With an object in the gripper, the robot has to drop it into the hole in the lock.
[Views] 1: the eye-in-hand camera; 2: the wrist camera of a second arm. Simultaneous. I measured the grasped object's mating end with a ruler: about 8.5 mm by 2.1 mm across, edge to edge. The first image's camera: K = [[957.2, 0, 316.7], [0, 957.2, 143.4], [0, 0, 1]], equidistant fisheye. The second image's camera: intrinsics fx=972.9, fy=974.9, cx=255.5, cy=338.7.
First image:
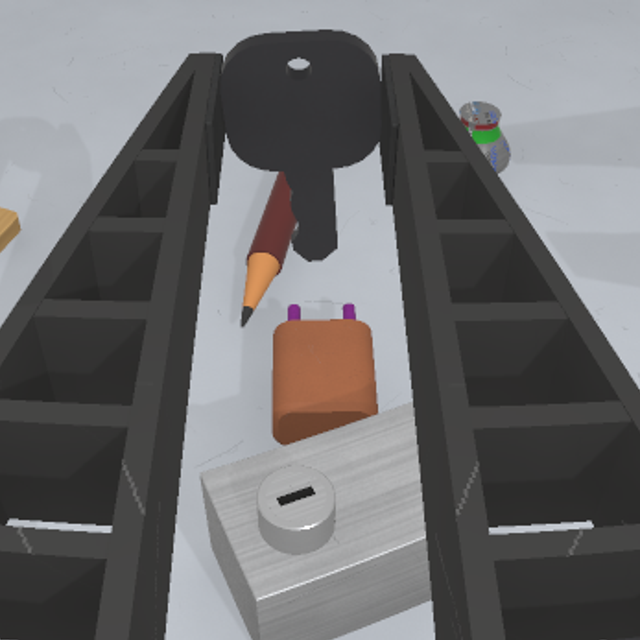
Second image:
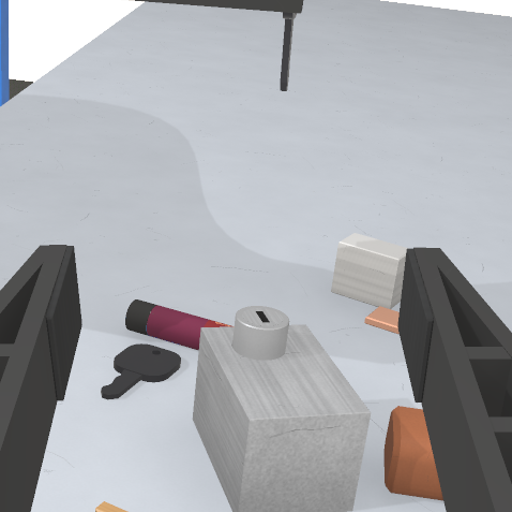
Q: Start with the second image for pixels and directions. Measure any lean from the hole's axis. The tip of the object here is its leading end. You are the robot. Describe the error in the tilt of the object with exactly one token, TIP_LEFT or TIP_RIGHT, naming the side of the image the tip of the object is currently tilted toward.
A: TIP_RIGHT
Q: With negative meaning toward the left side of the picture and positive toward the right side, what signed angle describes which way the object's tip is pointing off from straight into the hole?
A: +2°
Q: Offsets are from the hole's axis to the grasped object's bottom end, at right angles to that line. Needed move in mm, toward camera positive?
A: -4.4 mm
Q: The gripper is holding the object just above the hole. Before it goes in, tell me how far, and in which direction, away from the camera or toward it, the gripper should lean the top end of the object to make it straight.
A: 4 degrees, toward the camera
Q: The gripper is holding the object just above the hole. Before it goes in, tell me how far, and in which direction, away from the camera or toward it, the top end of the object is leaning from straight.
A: 4 degrees, away from the camera
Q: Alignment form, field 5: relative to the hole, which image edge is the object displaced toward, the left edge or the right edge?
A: Left edge
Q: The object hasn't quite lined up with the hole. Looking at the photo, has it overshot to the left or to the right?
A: It has overshot to the left.
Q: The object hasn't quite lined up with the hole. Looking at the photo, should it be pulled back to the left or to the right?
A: It should be pulled back to the right.
